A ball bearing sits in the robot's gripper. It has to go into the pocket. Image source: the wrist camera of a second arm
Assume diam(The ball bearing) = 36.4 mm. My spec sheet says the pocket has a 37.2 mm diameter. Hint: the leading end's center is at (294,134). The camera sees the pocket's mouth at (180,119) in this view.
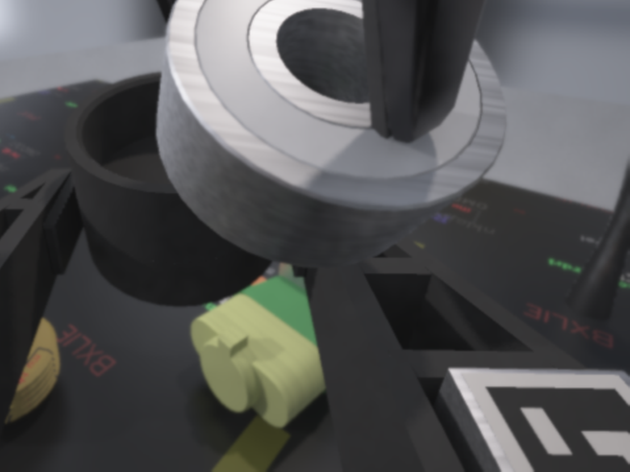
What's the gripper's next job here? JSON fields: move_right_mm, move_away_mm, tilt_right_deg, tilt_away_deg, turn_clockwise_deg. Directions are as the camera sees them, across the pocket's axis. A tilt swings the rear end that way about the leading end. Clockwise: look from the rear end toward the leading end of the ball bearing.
{"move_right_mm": -17.8, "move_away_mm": 22.6, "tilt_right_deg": -10, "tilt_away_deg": 21, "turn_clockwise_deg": 0}

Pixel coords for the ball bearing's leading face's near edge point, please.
(292,265)

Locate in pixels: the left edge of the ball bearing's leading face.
(157,115)

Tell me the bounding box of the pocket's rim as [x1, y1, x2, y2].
[81, 76, 278, 180]

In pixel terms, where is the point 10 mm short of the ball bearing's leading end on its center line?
(322,83)

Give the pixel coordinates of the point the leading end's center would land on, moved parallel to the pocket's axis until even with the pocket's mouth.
(284,202)

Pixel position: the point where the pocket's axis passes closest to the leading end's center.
(177,60)
